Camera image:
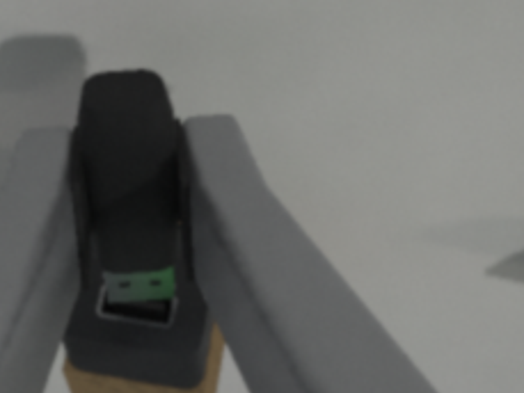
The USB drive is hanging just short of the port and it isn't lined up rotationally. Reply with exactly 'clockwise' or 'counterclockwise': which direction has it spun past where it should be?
counterclockwise
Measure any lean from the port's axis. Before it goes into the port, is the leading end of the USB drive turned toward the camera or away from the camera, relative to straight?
toward
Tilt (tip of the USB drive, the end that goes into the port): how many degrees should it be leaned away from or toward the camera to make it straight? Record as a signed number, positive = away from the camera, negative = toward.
10°
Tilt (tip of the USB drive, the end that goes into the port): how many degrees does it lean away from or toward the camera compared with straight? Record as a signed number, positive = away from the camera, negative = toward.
-10°
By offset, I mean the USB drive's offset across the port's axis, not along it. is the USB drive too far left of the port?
no
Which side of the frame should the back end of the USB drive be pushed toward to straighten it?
Left
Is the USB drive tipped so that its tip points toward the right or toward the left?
Its tip points toward the left.
